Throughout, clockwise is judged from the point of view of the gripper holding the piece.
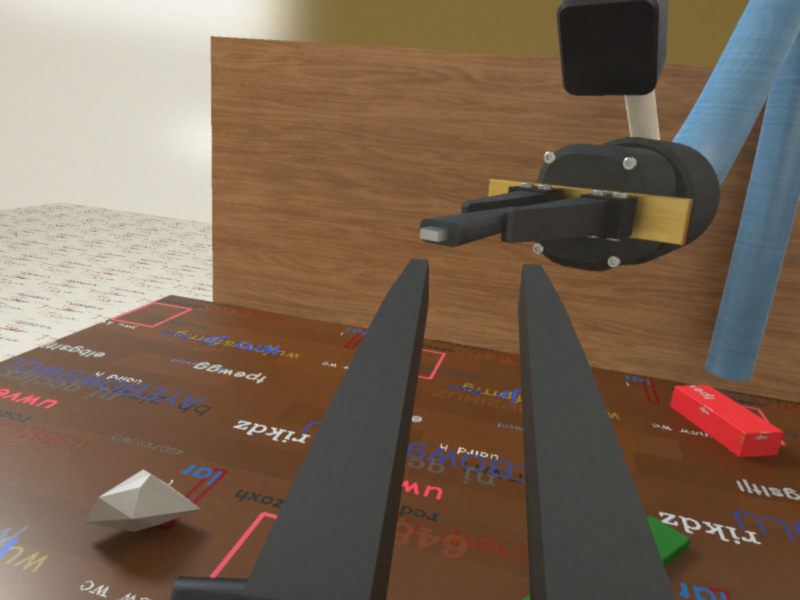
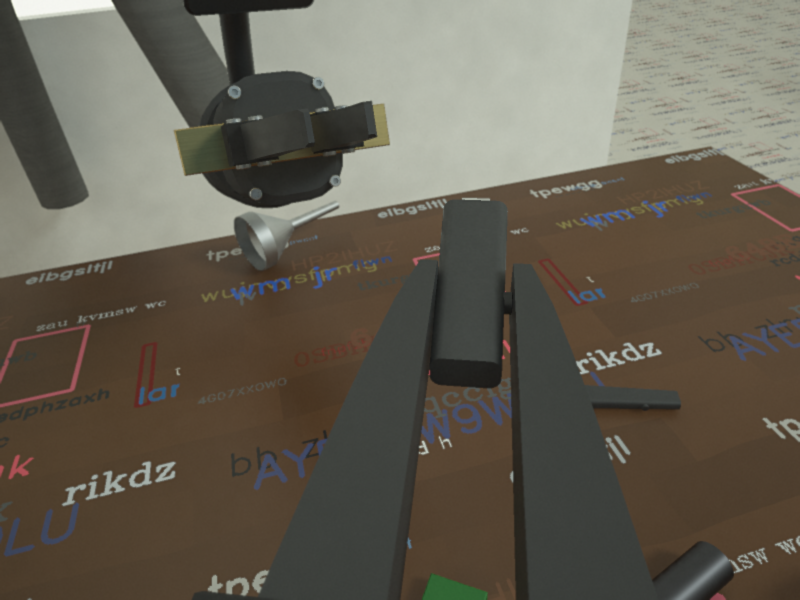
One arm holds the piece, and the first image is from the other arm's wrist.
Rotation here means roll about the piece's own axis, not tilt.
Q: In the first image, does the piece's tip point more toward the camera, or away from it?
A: Toward

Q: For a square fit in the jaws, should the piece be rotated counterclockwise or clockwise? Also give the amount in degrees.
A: 0°
